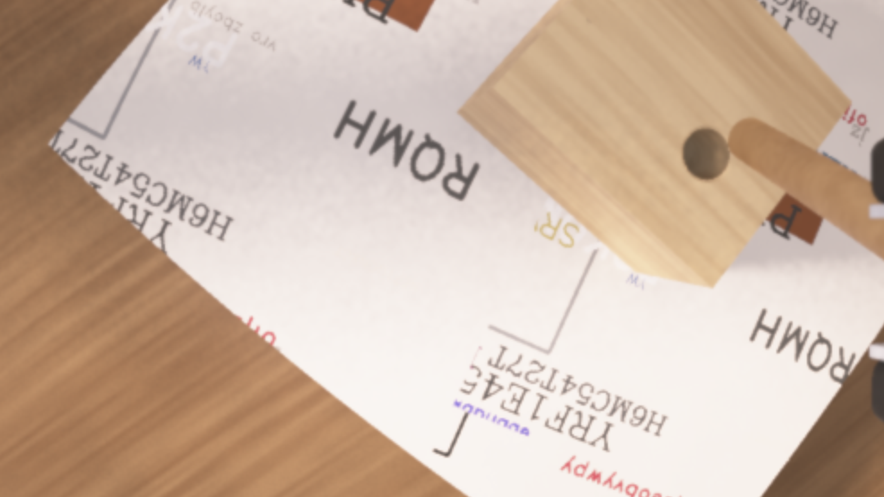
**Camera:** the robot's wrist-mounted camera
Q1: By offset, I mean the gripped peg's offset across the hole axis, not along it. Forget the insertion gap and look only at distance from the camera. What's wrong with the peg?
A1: Too far from the camera.

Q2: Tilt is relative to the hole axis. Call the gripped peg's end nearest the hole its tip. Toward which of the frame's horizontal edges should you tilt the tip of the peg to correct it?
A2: Toward the bottom edge

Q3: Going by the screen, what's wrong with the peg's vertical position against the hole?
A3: It's high

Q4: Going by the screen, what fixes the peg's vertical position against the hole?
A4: Bring it lower

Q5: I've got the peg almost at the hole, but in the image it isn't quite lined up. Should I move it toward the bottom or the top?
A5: bottom

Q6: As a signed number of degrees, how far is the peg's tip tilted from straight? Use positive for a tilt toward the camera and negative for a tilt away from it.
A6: -7°

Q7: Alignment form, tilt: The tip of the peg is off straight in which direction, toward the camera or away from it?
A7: The tip is off straight by 7° away from the camera.

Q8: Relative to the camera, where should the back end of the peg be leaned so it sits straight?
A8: Away from the camera
